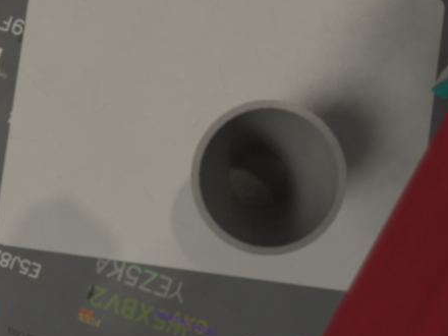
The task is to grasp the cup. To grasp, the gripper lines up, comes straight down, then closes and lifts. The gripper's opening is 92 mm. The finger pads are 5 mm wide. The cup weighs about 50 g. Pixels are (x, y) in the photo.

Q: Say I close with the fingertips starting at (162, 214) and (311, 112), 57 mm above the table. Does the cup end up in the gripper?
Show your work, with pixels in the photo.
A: Way in: clear.
The fingers overlap it by 25 mm from their tips.
Width at the pads: 62 mm
Once gripped, the pads press on it about 20° from head-on.
Weight: about 50 g
Center of mass: (262, 176), 14 mm horizontally from the middle of where it's gripped
The pads can hold that.
Answer: Yes.
